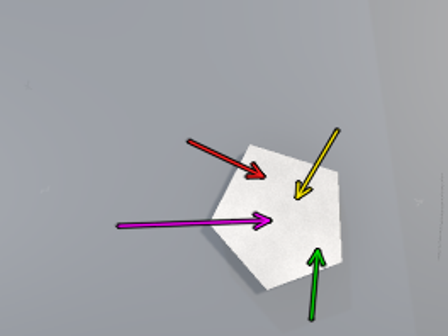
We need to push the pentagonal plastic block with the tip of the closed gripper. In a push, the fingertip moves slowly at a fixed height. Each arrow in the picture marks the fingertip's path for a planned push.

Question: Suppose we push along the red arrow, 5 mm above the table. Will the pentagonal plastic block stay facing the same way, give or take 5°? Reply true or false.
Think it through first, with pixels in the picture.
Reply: The push goes from (189, 141) to (262, 176).
In the picture, it goes mostly right.
The center of mass is at (283, 219).
The push's line passes above the center of mass.
Pushing right, above the center of mass, turns it clockwise.
Answer: false
